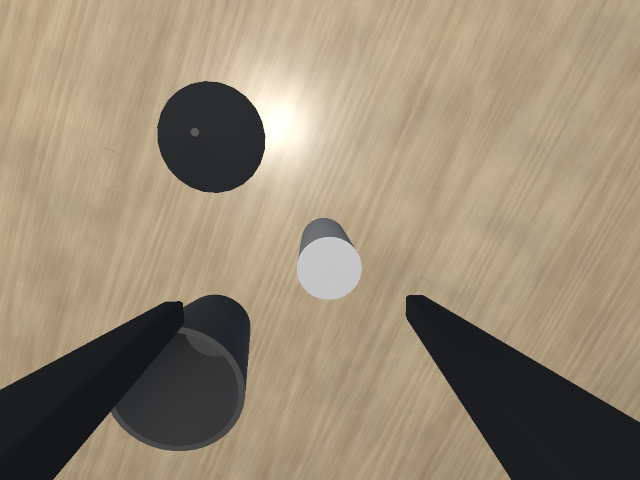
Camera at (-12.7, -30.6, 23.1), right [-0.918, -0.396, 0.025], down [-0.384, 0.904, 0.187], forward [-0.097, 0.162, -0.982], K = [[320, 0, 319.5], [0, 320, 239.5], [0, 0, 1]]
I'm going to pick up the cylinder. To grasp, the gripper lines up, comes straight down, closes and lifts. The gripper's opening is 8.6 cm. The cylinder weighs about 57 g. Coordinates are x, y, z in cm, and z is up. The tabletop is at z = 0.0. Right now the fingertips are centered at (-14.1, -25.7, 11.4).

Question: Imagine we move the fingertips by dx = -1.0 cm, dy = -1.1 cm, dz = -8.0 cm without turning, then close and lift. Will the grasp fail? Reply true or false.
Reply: false

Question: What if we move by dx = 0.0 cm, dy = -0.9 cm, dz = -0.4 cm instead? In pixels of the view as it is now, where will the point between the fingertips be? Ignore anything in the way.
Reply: (304, 285)

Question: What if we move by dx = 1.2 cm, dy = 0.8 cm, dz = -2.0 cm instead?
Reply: (266, 295)

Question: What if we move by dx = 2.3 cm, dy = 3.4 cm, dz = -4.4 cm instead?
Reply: (235, 315)

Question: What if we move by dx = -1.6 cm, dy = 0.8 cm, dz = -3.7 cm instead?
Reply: (322, 305)
